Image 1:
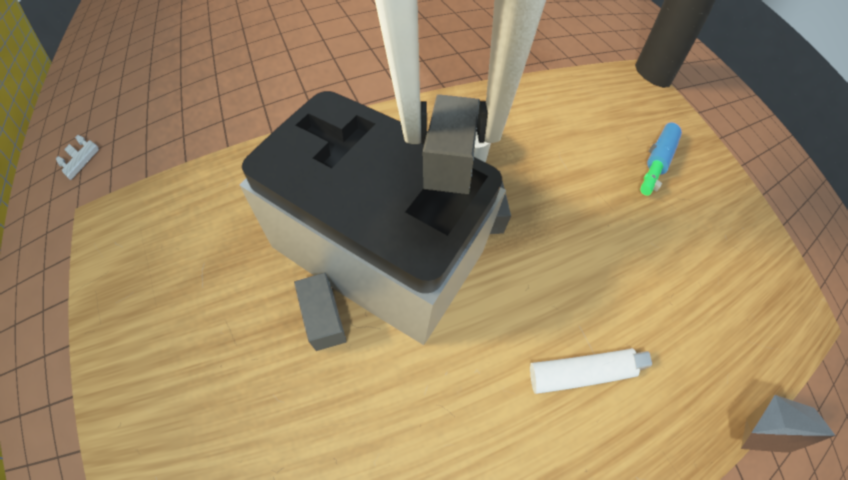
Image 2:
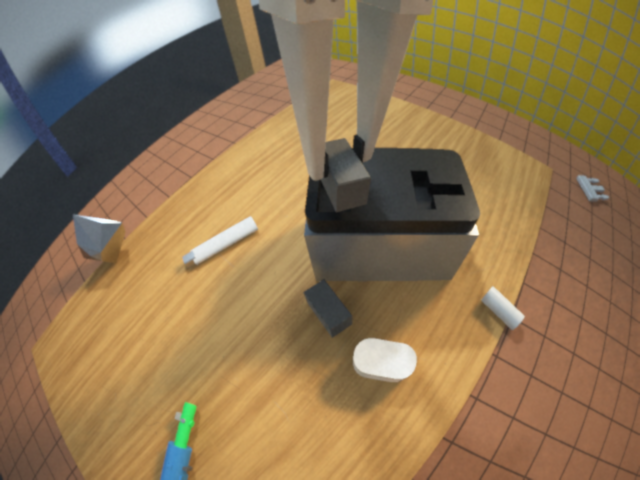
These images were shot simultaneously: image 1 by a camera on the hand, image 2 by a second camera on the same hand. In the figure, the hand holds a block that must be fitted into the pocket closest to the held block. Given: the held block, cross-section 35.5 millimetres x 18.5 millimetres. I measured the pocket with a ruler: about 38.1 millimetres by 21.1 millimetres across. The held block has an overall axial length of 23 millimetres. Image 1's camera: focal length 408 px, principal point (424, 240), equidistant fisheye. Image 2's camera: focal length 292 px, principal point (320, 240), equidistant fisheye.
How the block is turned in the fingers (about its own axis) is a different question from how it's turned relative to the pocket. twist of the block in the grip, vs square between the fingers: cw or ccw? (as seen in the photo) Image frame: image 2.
cw

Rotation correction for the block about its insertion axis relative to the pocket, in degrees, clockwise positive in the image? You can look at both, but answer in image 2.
+22

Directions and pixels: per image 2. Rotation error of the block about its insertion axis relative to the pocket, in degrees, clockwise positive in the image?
-22

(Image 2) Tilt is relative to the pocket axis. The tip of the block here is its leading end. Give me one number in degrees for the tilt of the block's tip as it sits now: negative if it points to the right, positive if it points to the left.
+5°

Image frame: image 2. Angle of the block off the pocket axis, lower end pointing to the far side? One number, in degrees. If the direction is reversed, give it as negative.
1

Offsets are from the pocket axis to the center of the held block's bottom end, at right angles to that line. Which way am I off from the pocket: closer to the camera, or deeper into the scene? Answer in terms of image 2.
Closer to the camera.

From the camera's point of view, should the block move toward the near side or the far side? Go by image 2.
Toward the far side.

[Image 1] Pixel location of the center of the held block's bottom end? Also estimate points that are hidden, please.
(451, 161)

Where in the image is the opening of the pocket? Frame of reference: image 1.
(448, 193)

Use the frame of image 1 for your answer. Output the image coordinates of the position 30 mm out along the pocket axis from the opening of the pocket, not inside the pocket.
(456, 147)

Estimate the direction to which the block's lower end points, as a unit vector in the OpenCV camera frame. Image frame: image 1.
[0.01, 0.54, 0.84]

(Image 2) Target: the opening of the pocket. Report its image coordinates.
(334, 188)

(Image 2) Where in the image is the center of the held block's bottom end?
(340, 187)

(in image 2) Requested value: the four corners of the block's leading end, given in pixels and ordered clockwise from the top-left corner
(317, 171), (343, 165), (364, 204), (336, 211)

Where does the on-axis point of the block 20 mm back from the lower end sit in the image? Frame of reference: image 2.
(341, 162)

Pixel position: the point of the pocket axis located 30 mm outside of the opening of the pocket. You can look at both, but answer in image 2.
(330, 152)

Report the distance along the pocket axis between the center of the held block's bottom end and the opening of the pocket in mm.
10 mm

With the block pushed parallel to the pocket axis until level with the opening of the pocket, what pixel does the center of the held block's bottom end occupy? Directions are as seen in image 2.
(341, 198)

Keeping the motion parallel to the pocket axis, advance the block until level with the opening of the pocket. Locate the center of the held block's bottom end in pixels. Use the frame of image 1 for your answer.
(449, 176)
